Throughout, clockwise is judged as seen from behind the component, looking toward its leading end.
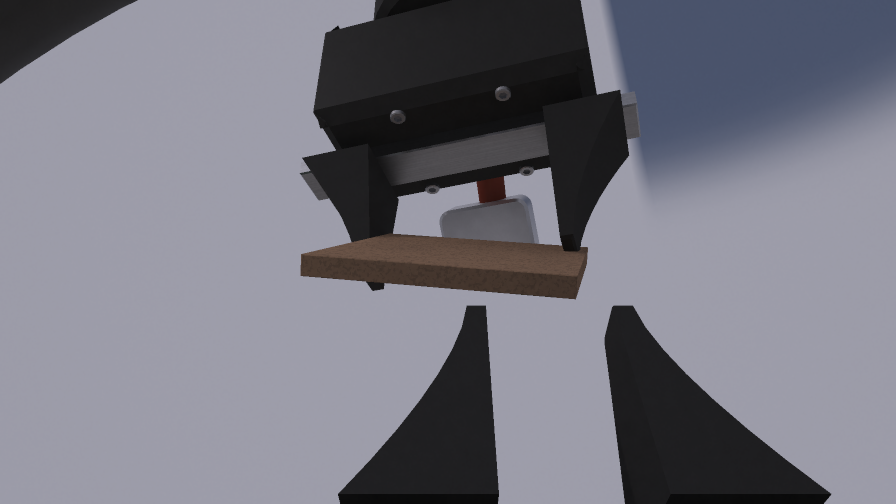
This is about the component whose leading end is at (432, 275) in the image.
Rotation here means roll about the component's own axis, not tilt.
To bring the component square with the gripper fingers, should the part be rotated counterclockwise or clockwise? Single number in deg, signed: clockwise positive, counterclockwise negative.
14
